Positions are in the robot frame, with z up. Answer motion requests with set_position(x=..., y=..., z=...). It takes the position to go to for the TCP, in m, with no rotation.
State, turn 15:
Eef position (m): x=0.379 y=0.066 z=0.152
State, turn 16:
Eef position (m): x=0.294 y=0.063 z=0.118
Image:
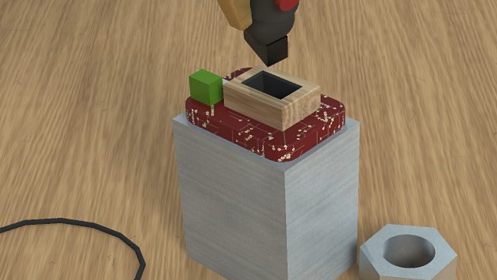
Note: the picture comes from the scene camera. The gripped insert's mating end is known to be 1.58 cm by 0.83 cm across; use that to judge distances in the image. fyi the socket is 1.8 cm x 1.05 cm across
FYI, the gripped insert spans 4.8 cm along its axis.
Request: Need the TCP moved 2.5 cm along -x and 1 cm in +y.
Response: set_position(x=0.269, y=0.073, z=0.118)
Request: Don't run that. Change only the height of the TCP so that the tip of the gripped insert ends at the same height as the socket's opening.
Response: set_position(x=0.294, y=0.063, z=0.105)
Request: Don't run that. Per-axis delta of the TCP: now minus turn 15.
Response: x=-0.085 y=-0.003 z=-0.034
